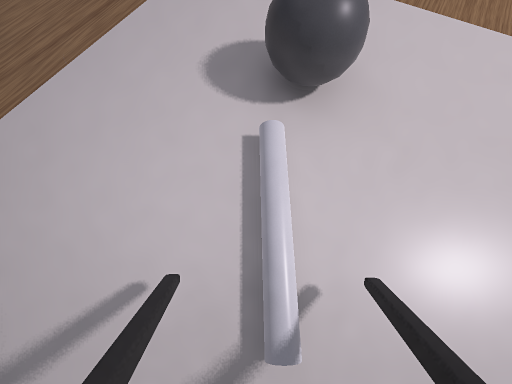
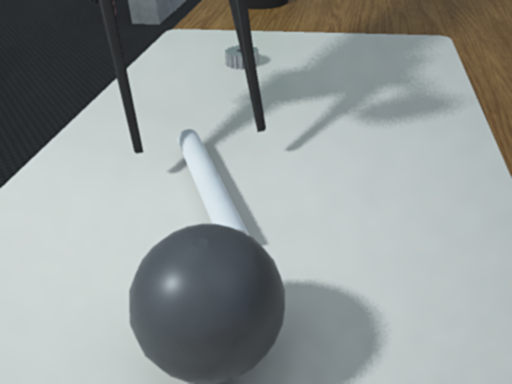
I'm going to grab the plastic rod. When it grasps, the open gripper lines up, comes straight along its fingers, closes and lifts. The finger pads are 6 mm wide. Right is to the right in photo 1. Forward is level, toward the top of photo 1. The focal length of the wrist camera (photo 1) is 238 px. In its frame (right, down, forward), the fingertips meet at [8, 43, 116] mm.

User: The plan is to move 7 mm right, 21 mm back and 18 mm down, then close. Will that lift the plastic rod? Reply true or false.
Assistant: true

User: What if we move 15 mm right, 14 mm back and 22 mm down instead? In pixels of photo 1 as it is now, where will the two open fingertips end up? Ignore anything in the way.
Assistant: [215, 308] and [379, 311]

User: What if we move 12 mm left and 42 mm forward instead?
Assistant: [168, 198] and [329, 201]

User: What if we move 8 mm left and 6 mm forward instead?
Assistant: [164, 266] and [345, 269]
